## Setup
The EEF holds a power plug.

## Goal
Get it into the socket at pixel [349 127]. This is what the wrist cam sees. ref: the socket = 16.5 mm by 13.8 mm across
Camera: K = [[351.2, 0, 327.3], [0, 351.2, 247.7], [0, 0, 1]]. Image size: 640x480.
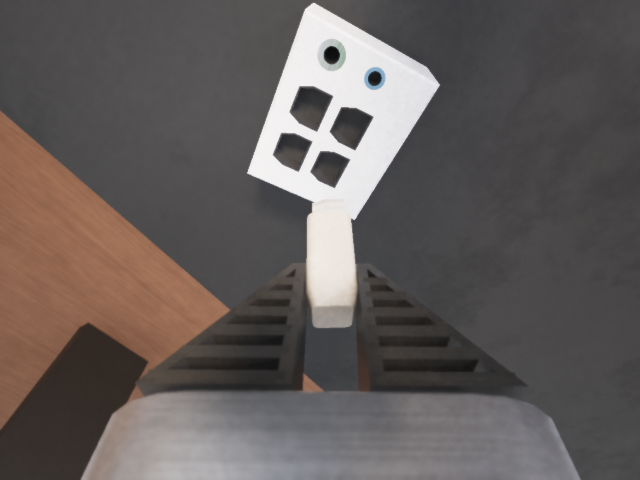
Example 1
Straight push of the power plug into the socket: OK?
No. Swing the power plug's rear end 5.7° left and 12.2° to the near side, pivoting on its tip. Twist it 24.9° clockwise, as seen from its rear end. Move the power plug 6.7 mm right and 22.9 mm to the near side. Then slide it straight in.
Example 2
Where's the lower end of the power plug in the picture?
[328, 212]
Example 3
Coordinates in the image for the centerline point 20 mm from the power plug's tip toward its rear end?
[329, 248]
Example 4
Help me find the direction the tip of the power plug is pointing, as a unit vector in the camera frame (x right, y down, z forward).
[-0.03, -0.78, 0.63]
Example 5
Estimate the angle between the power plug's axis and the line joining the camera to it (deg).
45.0
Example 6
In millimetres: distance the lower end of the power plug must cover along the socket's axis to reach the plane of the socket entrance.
39.6 mm
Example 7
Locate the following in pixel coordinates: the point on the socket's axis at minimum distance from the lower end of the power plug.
[348, 163]
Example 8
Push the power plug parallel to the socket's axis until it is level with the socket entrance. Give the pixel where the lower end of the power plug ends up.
[332, 170]
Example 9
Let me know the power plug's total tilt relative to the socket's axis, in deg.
13.5
